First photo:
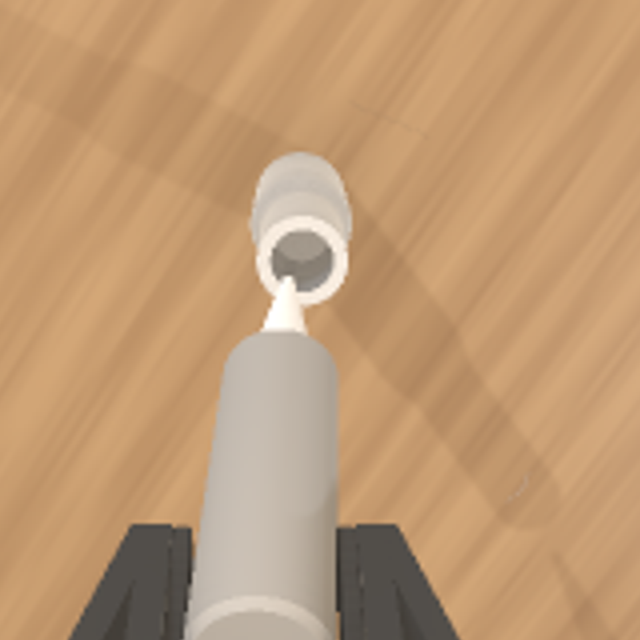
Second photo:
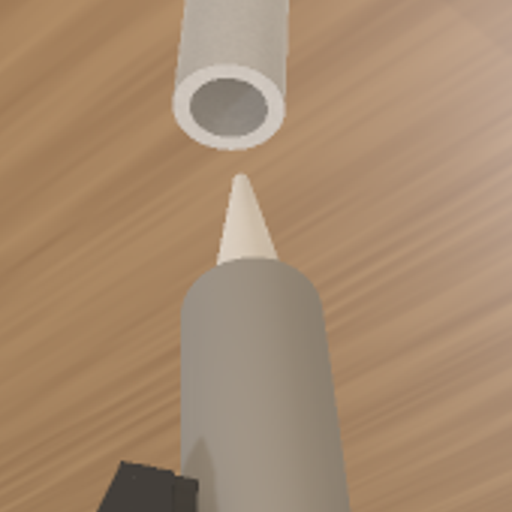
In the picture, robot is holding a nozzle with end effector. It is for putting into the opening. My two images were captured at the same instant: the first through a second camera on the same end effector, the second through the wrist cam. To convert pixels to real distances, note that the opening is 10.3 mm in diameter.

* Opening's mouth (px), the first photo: [302, 261]
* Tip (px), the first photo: [288, 281]
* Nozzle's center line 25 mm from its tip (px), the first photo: [282, 361]
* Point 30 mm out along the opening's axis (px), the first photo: [303, 297]
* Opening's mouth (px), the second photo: [228, 108]
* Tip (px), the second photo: [241, 180]
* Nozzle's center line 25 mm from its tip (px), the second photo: [249, 290]
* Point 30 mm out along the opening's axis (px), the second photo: [214, 273]
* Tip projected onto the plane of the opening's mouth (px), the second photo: [246, 107]
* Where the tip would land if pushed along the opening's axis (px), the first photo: [288, 265]
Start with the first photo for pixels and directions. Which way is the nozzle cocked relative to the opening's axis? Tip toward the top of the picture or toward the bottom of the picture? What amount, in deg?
15 deg up
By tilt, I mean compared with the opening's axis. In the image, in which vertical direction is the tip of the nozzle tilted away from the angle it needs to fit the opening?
Up
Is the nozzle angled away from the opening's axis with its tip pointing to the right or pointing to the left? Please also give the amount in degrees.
2 deg right
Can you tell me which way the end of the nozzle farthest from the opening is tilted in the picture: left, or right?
Left
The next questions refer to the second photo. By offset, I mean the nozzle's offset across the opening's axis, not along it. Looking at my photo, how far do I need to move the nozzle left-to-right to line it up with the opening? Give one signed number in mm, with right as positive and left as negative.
-2 mm
